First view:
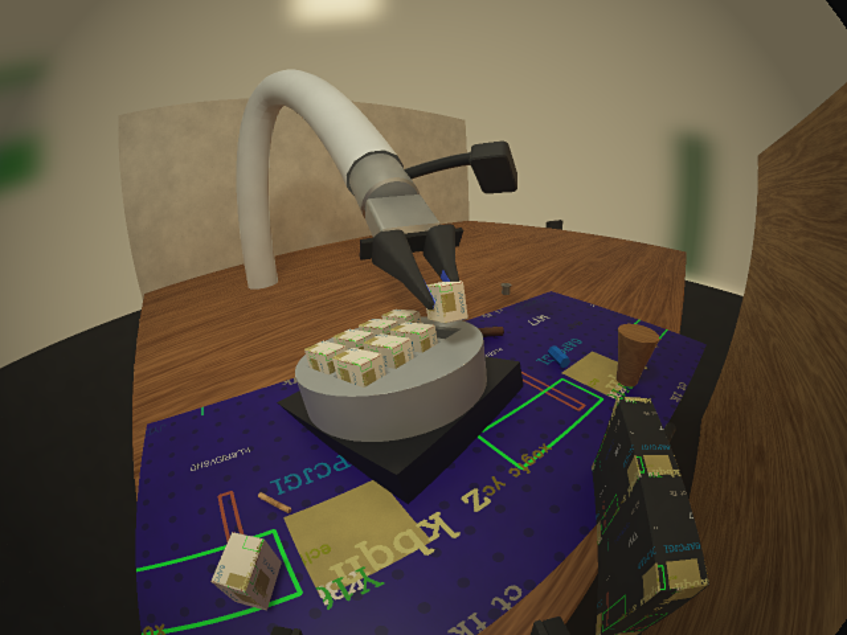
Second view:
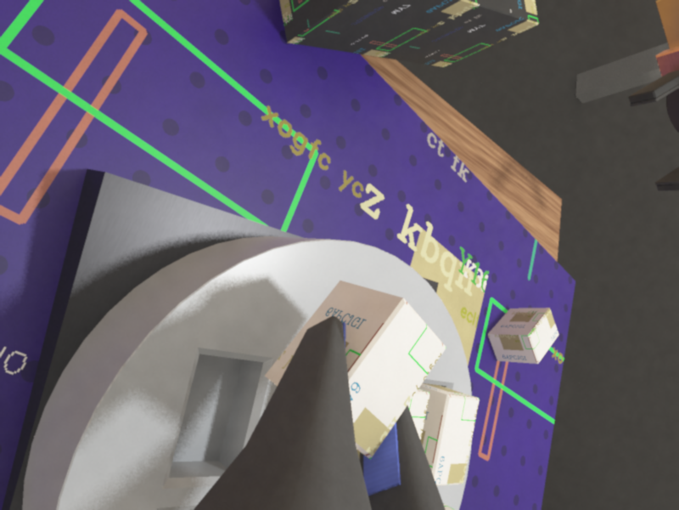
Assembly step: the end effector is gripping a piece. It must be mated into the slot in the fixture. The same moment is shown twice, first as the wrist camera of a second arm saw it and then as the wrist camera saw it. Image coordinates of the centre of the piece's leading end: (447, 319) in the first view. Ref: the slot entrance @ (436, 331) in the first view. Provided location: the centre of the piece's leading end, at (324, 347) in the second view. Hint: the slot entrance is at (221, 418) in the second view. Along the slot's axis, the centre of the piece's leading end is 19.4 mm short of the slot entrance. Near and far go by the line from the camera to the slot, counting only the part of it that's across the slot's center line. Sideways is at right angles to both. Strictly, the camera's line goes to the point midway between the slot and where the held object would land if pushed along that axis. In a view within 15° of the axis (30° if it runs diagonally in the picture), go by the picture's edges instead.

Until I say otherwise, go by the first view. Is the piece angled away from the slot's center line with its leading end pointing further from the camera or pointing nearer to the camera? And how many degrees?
7° nearer
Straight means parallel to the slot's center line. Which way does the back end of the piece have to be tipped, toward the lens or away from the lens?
Toward the lens
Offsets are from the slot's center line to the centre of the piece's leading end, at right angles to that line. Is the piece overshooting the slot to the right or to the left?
right
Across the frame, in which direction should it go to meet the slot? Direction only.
left
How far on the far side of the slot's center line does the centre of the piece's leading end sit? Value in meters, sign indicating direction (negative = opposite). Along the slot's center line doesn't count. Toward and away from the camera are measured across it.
-0.0290
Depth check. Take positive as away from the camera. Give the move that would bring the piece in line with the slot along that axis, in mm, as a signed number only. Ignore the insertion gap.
+29.0
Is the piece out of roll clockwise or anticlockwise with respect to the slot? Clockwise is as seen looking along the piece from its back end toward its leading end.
Clockwise
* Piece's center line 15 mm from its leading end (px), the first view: (444, 301)
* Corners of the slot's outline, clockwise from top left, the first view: (415, 333), (429, 326), (458, 329), (444, 337)
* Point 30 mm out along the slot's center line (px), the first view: (431, 300)
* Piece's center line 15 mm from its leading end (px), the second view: (354, 362)
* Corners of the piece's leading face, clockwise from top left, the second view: (338, 283), (375, 323), (311, 410), (267, 374)
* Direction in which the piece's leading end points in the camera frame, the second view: [-0.53, -0.11, 0.84]
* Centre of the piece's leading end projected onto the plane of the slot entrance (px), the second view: (286, 335)
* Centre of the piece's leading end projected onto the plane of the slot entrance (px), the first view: (450, 341)
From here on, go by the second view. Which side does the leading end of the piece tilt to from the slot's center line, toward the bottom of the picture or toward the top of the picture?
Up
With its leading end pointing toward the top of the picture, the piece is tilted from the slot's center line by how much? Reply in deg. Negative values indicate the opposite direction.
6
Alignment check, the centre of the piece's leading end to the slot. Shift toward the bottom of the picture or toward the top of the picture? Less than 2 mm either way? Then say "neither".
Down
